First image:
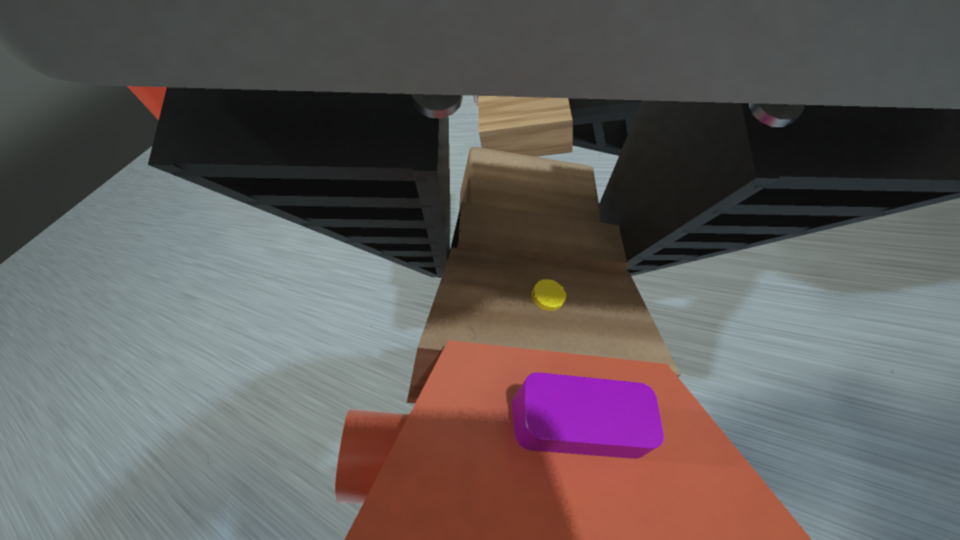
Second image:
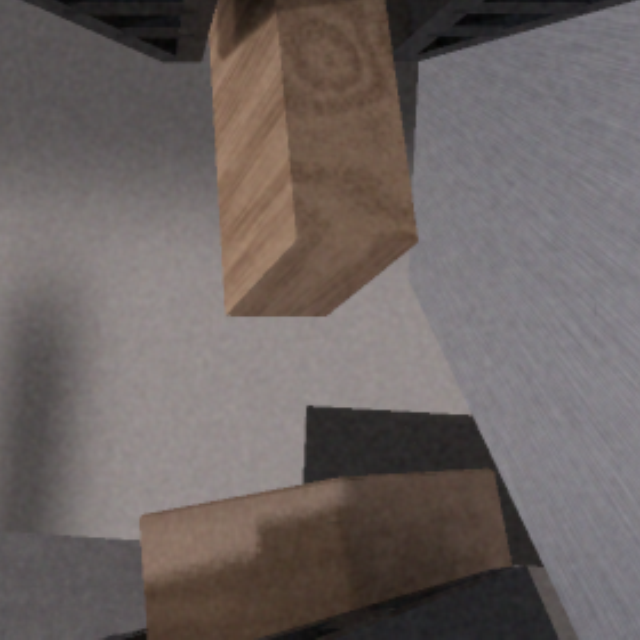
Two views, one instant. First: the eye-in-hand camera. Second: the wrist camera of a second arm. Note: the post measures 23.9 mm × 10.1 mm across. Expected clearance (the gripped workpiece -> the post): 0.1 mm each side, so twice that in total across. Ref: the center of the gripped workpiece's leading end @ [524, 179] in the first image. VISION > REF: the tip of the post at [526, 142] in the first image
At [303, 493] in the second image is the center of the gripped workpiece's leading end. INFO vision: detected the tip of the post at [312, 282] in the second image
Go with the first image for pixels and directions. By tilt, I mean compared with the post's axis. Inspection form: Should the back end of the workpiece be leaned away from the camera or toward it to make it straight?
The back end should be leaned 3° toward the camera.

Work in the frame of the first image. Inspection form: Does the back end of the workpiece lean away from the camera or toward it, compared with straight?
The back end leans 3° away from the camera.

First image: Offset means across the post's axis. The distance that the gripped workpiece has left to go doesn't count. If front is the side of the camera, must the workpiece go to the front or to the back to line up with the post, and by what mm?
To the back, 2 mm.

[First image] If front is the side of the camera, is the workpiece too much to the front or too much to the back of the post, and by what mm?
Too much to the front, 2 mm.

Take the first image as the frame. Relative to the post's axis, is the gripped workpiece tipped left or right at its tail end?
left

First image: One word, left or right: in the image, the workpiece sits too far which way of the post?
left

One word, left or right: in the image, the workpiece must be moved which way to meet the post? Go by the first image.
right

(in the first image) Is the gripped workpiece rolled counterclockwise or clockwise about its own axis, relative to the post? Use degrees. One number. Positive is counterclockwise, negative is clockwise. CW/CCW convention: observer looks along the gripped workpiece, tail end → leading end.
-20

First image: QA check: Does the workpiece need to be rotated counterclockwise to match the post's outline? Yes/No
Yes

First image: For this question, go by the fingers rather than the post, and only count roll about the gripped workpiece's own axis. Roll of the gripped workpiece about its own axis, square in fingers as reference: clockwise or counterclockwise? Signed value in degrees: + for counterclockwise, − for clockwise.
-9

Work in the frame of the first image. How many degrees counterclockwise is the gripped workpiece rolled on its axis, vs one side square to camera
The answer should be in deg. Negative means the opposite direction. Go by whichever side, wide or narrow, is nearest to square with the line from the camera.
-17
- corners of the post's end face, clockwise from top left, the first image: [478, 131], [572, 119], [572, 152], [484, 163]
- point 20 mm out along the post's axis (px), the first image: [531, 193]
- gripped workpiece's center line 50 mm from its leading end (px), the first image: [533, 374]
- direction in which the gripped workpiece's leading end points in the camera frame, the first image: [0.02, -0.82, 0.57]
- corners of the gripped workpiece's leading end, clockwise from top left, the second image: [134, 515], [340, 476], [499, 467], [276, 505]
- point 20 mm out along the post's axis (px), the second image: [335, 528]
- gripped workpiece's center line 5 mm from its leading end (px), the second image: [311, 560]
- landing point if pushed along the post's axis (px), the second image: [286, 286]
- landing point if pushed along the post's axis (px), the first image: [521, 136]

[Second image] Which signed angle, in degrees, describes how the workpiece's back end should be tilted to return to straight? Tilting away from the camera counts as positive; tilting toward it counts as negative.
-3°

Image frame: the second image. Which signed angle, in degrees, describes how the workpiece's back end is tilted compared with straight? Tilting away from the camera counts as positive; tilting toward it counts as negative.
+3°
